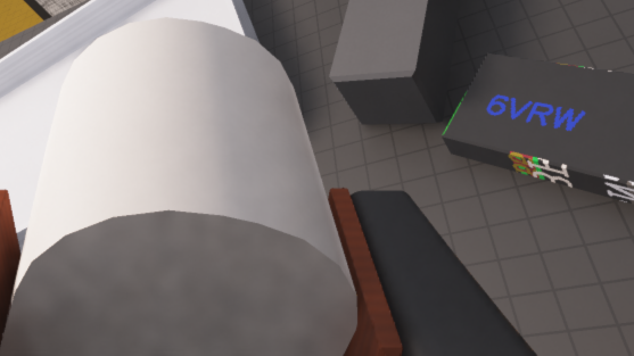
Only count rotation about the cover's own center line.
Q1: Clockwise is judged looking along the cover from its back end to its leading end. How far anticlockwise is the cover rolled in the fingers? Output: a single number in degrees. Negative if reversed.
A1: -17

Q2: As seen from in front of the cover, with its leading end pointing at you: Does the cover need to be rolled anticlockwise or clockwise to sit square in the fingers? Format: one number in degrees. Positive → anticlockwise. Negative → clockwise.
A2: -17
